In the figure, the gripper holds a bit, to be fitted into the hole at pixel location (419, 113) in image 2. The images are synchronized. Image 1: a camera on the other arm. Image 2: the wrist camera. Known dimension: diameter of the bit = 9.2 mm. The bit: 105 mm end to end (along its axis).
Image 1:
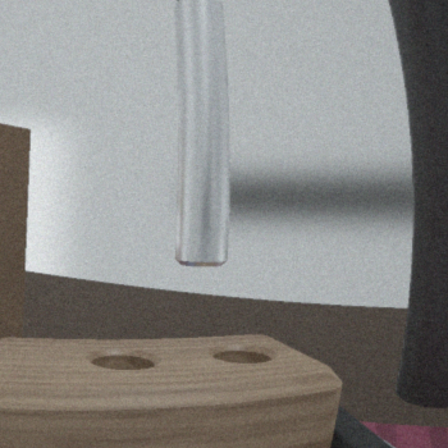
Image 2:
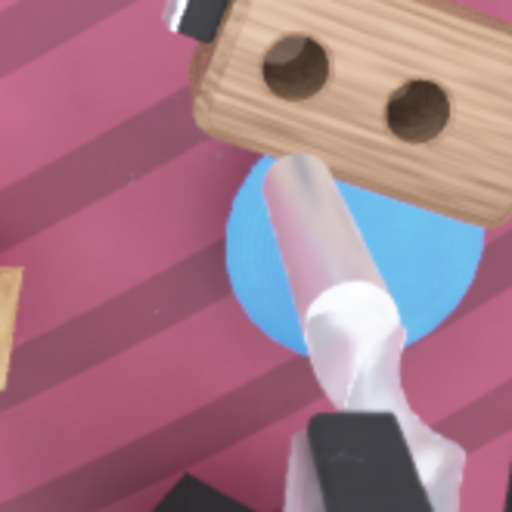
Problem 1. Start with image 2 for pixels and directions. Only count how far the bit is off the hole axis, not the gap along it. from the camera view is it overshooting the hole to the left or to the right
to the left

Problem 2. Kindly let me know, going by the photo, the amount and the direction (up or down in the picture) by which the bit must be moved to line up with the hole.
Up, 6.2 mm

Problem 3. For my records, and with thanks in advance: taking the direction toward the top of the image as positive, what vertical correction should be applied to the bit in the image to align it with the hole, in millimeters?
+6.2 mm
